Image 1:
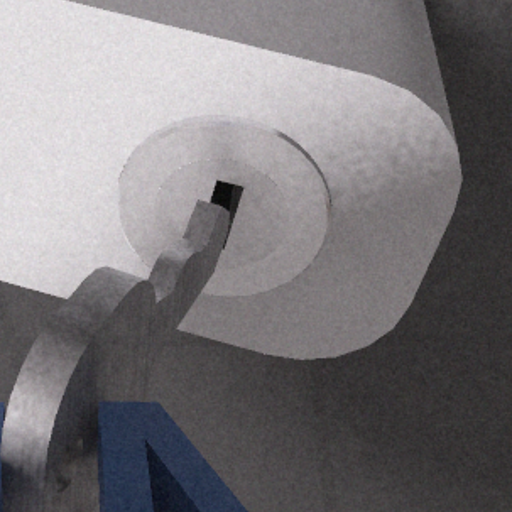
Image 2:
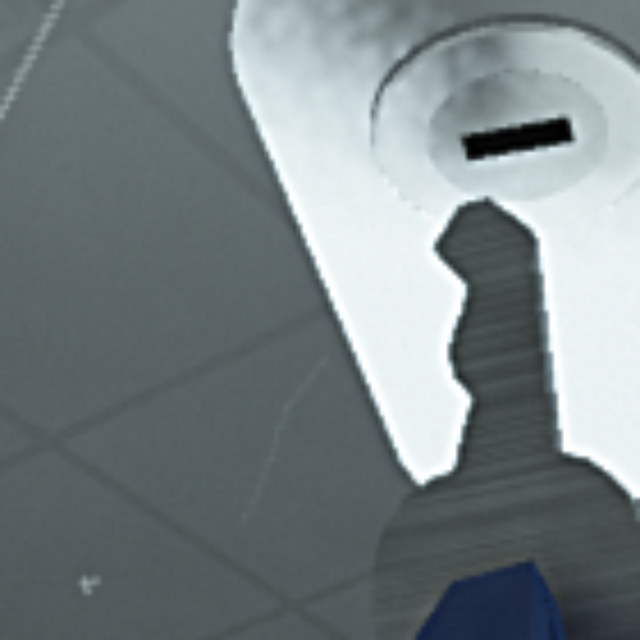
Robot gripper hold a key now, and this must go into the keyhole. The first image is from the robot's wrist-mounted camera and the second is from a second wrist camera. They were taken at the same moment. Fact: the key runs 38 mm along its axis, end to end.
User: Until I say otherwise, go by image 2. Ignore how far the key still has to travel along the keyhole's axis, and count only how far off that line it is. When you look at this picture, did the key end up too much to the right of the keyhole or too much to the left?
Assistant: left

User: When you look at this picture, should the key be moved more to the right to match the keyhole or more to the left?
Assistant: right

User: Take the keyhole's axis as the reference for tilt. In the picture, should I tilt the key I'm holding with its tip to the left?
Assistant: No

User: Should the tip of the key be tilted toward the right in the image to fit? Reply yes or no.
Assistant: yes

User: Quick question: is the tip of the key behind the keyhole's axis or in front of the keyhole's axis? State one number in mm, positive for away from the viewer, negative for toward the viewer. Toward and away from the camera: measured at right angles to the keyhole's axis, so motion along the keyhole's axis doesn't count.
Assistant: +1

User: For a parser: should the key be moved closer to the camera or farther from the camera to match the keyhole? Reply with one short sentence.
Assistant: It should be moved closer to the camera.

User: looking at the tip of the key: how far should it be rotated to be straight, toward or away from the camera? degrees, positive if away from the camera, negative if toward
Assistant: +16°

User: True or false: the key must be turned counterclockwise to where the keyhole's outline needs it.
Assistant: False

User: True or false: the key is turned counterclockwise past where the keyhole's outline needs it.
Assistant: True
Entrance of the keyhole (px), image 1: (220, 215)
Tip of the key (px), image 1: (217, 219)
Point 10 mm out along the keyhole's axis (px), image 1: (211, 275)
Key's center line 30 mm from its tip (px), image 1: (76, 416)
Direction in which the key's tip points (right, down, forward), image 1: [0.47, -0.39, 0.79]
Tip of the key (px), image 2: (479, 207)
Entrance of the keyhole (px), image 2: (517, 138)
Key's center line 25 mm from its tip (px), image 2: (511, 547)
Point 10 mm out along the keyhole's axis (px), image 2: (525, 237)
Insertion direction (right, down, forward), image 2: [-0.05, -0.66, 0.75]
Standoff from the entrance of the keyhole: 6 mm
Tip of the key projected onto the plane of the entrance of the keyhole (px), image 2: (476, 153)
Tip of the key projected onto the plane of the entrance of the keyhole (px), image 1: (221, 187)
